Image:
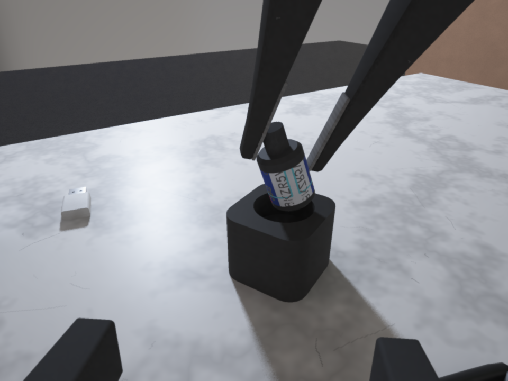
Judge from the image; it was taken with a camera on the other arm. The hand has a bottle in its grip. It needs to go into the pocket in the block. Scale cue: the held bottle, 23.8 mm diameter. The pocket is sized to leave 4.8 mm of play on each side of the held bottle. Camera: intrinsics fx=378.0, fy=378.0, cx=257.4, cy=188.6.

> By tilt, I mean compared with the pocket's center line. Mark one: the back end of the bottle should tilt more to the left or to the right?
right
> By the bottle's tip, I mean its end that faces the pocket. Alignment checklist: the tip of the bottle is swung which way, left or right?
right
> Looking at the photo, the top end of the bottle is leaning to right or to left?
left
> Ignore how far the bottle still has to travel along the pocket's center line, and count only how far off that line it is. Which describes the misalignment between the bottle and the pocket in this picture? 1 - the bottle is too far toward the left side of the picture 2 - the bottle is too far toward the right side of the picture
2
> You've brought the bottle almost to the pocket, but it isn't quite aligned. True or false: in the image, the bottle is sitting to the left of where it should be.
False
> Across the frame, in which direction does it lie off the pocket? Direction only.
right
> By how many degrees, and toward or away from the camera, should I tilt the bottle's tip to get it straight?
6 degrees, toward the camera.
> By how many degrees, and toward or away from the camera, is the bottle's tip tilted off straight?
6 degrees, away from the camera.
